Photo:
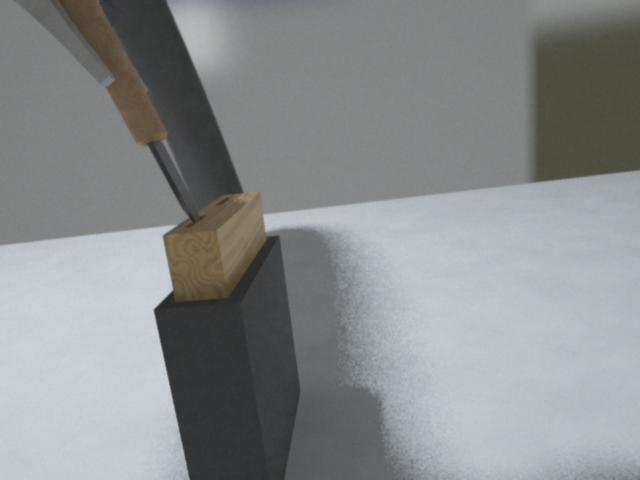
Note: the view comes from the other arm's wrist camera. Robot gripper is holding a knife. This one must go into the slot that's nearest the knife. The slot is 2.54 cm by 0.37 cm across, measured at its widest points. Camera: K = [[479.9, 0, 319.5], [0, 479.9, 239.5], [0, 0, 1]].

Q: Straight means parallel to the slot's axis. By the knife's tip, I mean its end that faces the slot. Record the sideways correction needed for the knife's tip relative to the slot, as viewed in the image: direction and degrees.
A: Left, 18°
